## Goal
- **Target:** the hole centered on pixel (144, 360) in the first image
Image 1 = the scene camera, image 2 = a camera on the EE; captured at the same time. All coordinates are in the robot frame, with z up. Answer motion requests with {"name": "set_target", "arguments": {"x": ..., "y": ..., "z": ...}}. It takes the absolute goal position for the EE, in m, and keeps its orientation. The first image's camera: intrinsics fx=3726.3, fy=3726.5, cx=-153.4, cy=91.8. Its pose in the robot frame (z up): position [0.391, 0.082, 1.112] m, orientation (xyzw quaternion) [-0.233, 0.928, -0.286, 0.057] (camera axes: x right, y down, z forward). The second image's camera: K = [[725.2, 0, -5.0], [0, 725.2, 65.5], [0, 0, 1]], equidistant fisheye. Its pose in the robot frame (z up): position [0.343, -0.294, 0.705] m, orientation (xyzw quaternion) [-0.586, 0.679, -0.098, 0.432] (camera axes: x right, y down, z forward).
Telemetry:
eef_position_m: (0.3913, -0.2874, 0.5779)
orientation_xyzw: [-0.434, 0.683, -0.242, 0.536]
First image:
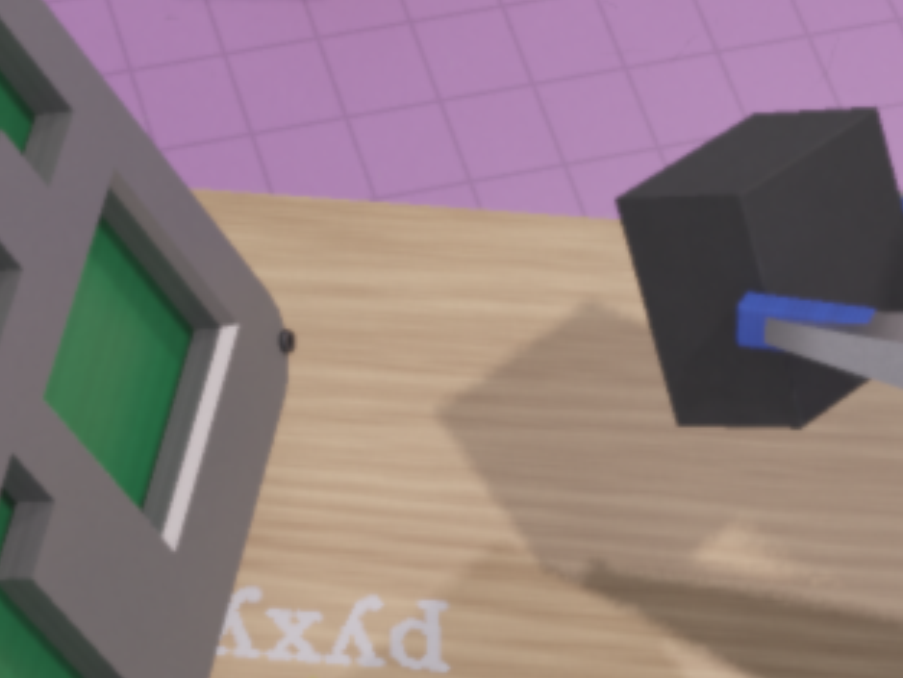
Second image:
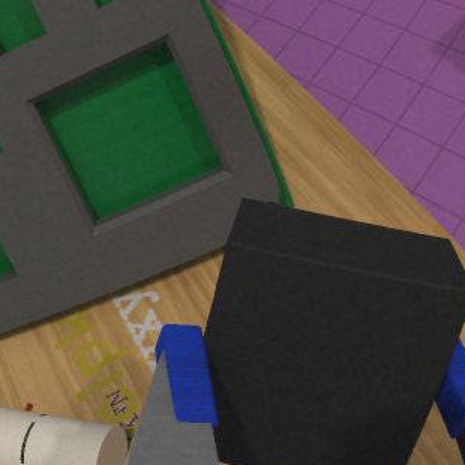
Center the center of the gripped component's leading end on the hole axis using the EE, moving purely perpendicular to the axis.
{"name": "set_target", "arguments": {"x": 0.3995, "y": -0.2556, "z": 0.5988}}
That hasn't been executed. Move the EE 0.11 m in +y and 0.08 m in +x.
{"name": "set_target", "arguments": {"x": 0.4713, "y": -0.1774, "z": 0.5779}}
